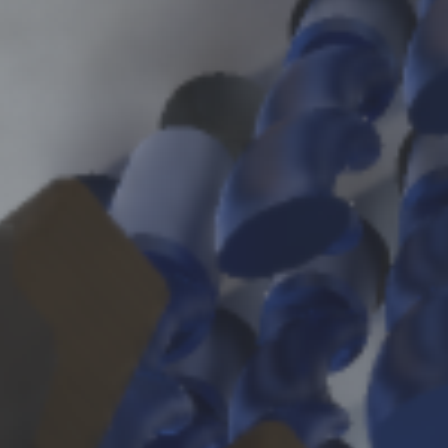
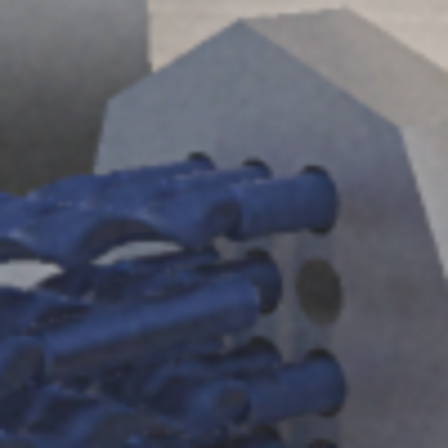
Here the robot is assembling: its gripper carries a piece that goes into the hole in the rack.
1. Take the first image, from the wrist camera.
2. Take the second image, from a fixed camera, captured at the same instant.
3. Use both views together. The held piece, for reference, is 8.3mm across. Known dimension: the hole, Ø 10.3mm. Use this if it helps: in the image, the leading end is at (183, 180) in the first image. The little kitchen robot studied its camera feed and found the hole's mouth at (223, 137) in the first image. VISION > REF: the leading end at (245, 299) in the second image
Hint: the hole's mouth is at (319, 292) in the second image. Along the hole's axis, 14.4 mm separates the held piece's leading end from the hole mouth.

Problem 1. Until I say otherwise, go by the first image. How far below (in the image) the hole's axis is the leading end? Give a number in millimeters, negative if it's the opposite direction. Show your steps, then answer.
Leading end at (183, 180), hole at (223, 137)
Gap along the axis ≈ 14.4 mm
Pushed straight in, it lands at (206, 138)
Its miss has a component of 0.5 px down in the image
Scale that way ≈ 12.52 px/mm
Offset = 0.5 / 12.52 = 0.0 mm
So: 0.0
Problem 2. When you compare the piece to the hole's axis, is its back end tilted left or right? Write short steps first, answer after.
Leading end at (183, 180)
50 mm back along its center line: (126, 365)
If it were straight, that would be at (66, 395)
The difference has a component of 62.1 px right
At about 18.2 px/mm, that's 62.1 / 18.2 = 3.4 mm
Its back end leans asin(3.4 / 50) = 4° that way, so its leading end points left
So: right
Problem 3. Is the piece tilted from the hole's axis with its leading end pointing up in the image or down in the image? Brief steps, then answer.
Leading end at (183, 180)
50 mm back along its center line: (126, 365)
If it were straight, that would be at (66, 395)
The difference has a component of 28.8 px up in the image
At about 17.38 px/mm, that's 28.8 / 17.38 = 1.7 mm
Its back end leans asin(1.7 / 50) = 2° that way, so its leading end points down in the image
So: down
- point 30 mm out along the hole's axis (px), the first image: (173, 234)
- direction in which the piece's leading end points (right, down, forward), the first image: [-0.11, -0.39, 0.91]
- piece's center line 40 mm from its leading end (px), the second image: (11, 363)
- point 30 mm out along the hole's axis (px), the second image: (154, 322)
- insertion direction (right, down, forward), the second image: [0.83, -0.11, 0.55]
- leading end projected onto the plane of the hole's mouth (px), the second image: (322, 285)
